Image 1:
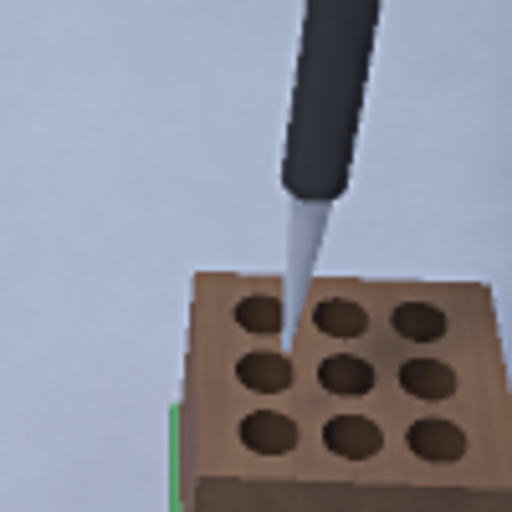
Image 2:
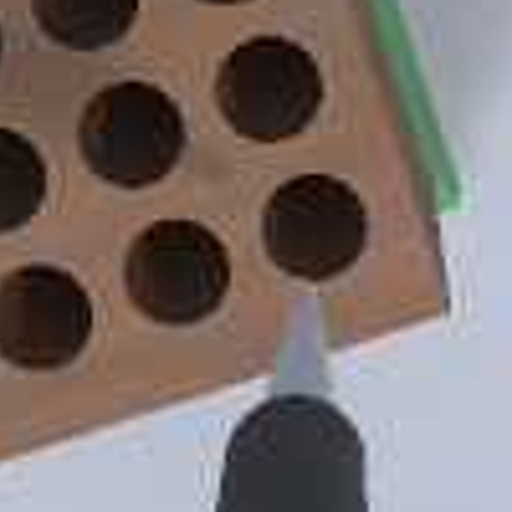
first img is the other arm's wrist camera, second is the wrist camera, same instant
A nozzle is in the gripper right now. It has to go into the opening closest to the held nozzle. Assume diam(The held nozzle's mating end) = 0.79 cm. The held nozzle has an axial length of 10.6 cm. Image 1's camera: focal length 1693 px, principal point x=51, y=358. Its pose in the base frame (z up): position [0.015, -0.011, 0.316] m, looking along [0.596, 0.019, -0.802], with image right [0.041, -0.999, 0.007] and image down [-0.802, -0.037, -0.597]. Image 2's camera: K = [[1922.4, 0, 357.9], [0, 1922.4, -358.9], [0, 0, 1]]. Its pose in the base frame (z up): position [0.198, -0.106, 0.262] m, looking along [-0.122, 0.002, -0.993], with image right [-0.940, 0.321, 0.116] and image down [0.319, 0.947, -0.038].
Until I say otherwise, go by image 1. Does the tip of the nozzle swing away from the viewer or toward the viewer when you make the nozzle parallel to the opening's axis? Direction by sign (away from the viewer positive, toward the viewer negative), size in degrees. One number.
0
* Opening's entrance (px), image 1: x=268, y=432
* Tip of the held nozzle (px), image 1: x=286, y=348
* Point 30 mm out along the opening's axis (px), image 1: x=286, y=321
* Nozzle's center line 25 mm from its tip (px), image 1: x=303, y=246
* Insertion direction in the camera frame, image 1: [-0.01, 0.69, 0.72]
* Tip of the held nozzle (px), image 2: x=308, y=292
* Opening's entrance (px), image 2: x=314, y=227
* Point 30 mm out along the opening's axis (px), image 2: x=306, y=324
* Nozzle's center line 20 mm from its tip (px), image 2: x=302, y=369
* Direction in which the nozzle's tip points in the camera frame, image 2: [0.00, 0.00, 1.00]
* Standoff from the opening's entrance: 23 mm
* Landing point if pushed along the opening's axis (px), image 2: x=314, y=220
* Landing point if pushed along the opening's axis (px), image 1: x=272, y=434
